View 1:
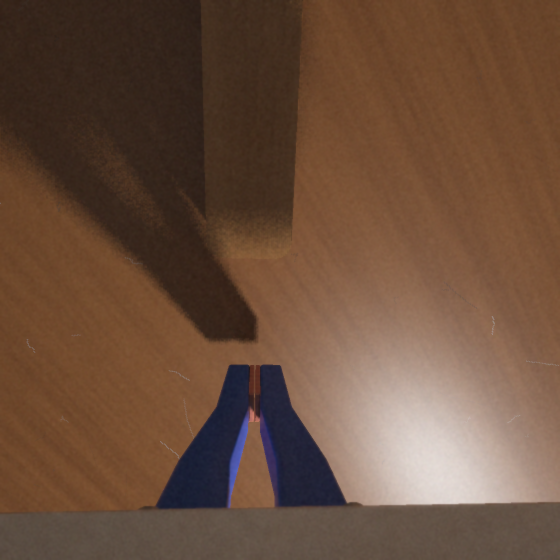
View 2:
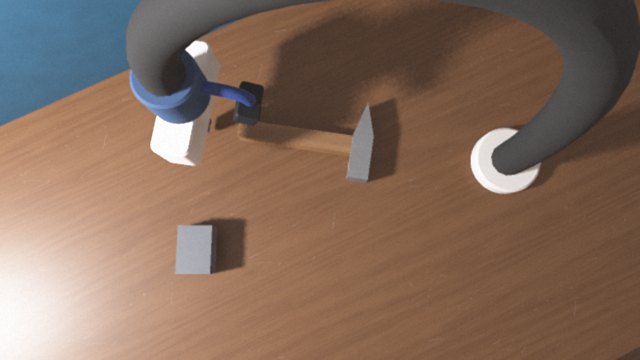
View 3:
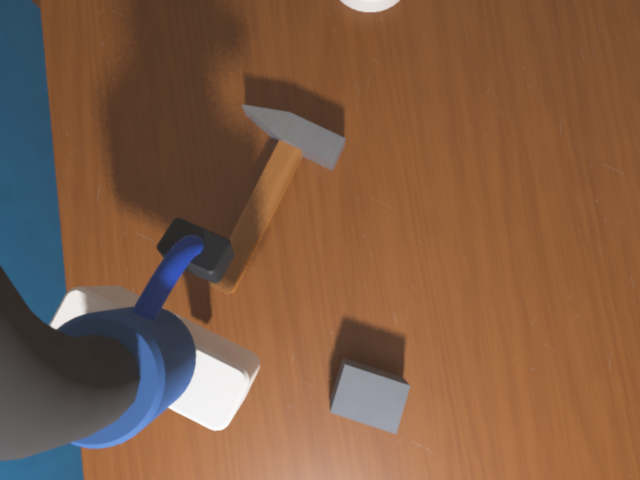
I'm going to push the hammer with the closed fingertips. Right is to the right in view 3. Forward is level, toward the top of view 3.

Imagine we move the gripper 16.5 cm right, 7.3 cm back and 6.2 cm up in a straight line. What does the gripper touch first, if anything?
Nothing
